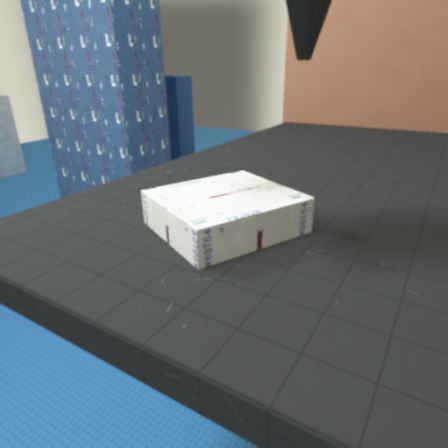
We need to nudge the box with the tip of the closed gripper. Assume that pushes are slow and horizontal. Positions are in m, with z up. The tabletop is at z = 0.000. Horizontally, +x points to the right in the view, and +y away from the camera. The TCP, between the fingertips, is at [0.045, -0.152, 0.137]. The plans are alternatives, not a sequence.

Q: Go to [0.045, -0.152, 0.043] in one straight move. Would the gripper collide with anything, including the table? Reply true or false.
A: false

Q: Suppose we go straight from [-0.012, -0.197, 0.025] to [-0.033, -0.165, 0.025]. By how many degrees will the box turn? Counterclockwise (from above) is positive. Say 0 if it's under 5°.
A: -14

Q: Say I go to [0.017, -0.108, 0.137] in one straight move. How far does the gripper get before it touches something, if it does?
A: All the way

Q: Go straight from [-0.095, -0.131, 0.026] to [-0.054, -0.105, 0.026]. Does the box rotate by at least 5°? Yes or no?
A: Yes

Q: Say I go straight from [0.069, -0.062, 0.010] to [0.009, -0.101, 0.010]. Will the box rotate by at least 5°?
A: No

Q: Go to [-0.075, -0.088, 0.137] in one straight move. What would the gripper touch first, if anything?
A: Nothing
